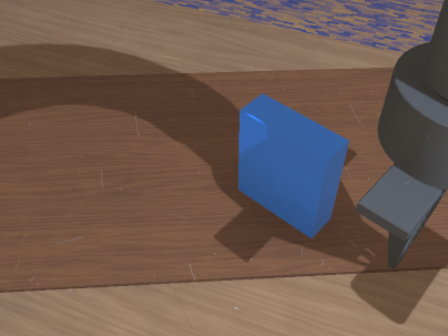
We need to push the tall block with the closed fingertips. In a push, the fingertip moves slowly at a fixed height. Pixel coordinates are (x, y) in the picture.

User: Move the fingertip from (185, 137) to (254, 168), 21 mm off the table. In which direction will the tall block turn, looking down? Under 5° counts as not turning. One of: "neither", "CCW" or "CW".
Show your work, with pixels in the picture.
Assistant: In the picture, it goes mostly right.
The center of mass is at (287, 167). Projected to the push's height, it's at (285, 183).
The push's line passes through the center of mass.
Pushing right, through the center of mass, slides it with almost no turn.
Answer: neither
